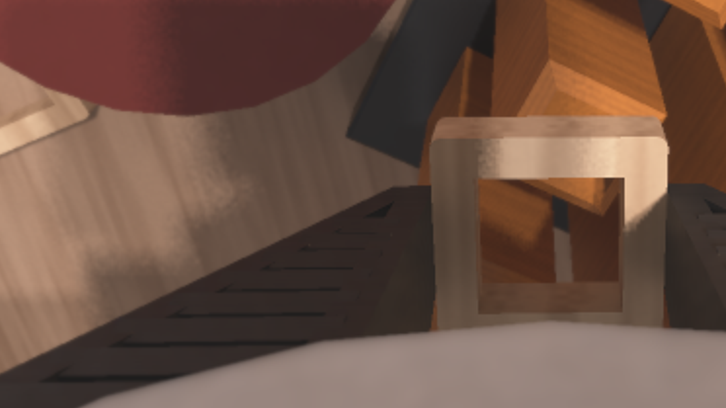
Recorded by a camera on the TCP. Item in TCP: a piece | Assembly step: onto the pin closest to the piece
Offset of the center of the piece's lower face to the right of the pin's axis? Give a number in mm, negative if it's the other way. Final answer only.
-4
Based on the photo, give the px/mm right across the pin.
9.0
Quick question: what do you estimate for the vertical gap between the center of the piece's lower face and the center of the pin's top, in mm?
5 mm
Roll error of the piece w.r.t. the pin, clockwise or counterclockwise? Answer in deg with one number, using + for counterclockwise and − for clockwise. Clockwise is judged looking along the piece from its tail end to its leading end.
28
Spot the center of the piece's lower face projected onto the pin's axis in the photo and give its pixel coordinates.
(579, 170)
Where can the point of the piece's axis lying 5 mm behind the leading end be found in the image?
(549, 238)
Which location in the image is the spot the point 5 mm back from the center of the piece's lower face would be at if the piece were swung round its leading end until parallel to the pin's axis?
(550, 244)
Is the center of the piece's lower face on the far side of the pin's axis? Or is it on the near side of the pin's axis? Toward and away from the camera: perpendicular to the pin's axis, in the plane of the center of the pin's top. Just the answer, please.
far side
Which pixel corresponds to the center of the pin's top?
(577, 149)
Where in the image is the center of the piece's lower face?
(549, 219)
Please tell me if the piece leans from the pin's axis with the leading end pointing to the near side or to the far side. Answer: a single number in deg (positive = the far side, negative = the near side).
9
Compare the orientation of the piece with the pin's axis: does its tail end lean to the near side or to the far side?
near side
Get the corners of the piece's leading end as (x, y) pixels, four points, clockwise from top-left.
(435, 116), (661, 114), (655, 315), (444, 318)
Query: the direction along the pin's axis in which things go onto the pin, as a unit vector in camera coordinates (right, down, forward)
[-0.05, -0.48, 0.88]
